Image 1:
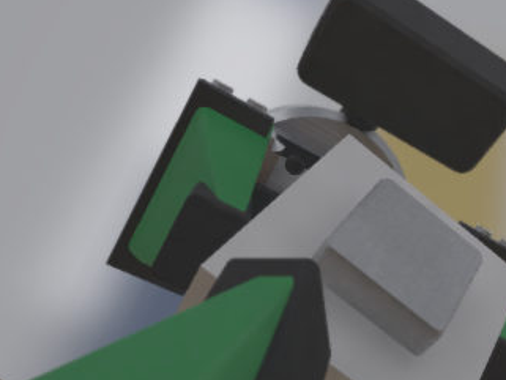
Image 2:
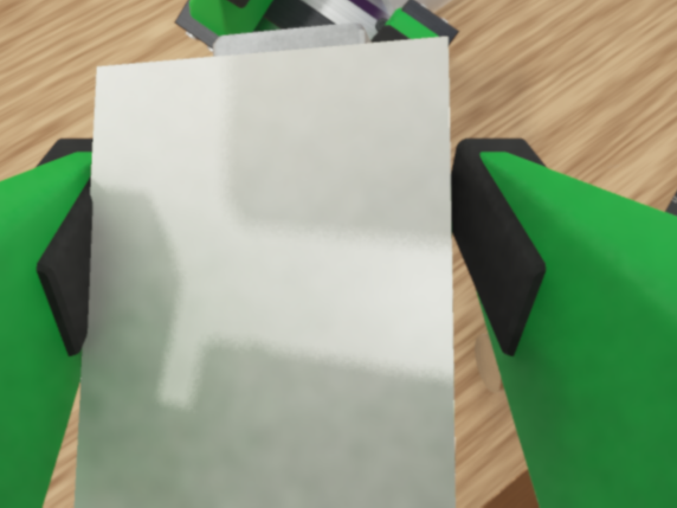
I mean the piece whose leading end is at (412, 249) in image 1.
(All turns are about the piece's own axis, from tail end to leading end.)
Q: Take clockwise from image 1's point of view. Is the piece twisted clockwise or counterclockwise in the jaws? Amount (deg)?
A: Clockwise, 18°
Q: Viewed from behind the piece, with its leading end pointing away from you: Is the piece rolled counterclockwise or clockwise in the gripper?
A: Counterclockwise
